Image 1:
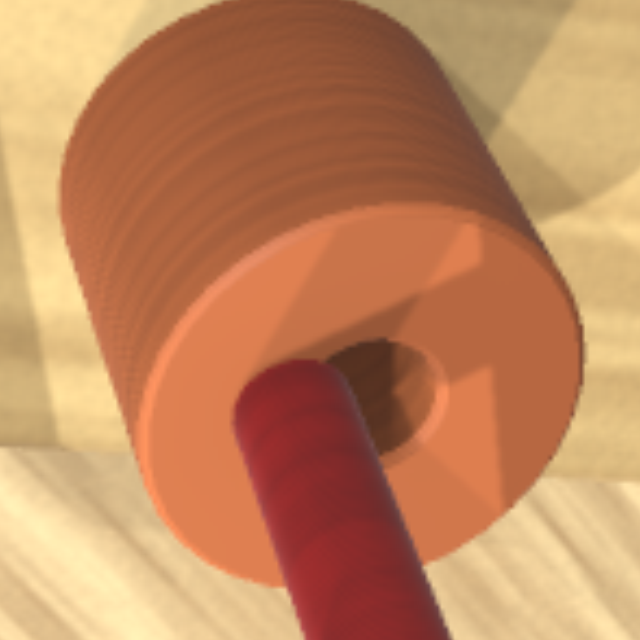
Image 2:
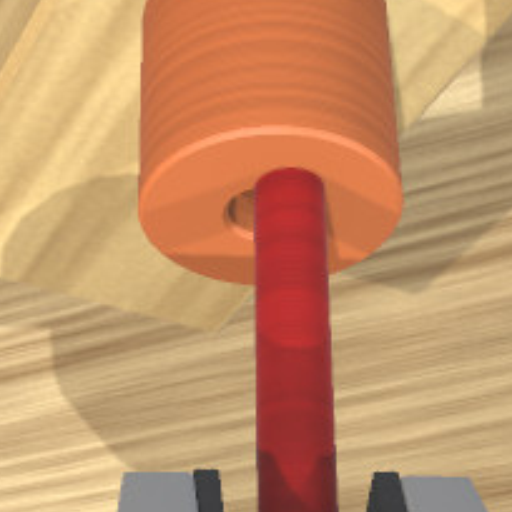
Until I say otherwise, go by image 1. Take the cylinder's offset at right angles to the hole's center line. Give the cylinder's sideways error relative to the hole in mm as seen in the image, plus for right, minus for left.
-3.1 mm
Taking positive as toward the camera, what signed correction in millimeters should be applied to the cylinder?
-1.9 mm
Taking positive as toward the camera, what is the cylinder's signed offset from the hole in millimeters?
+1.9 mm
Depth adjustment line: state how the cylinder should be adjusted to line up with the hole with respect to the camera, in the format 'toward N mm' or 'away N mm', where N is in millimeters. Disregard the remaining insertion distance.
away 1.9 mm
